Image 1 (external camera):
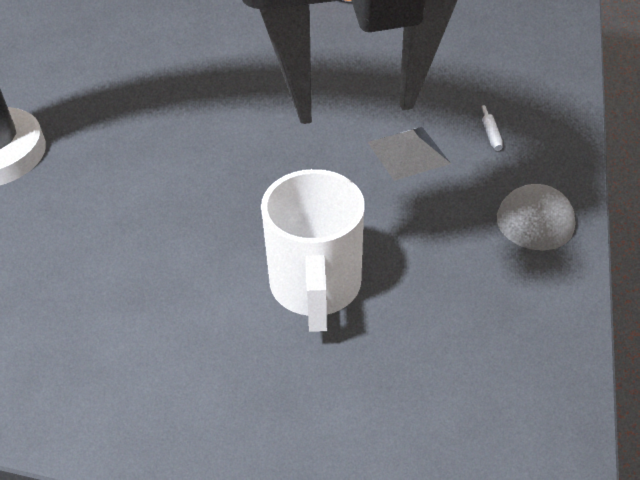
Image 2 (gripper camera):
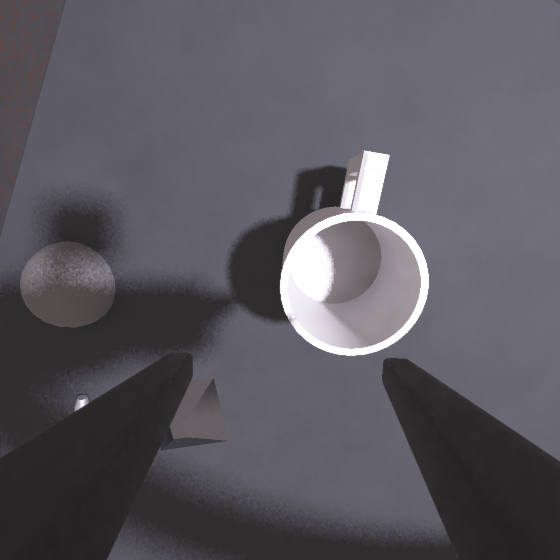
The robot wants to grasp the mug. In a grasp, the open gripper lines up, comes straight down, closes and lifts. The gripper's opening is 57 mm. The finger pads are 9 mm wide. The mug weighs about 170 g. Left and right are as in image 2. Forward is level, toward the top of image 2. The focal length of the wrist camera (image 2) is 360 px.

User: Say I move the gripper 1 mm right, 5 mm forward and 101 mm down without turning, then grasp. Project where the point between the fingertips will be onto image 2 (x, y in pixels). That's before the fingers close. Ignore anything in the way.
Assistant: [290, 276]

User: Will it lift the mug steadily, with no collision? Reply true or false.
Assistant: true
